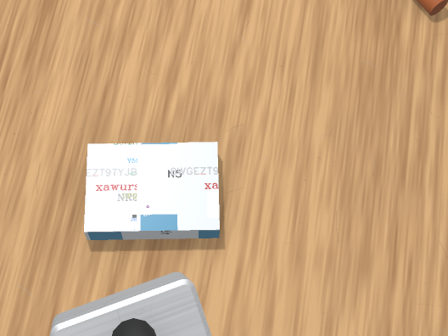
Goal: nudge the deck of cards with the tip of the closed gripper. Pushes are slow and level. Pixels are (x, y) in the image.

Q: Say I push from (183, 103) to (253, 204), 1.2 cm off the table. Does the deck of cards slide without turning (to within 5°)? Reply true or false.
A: false

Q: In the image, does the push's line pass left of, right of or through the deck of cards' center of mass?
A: Right of it
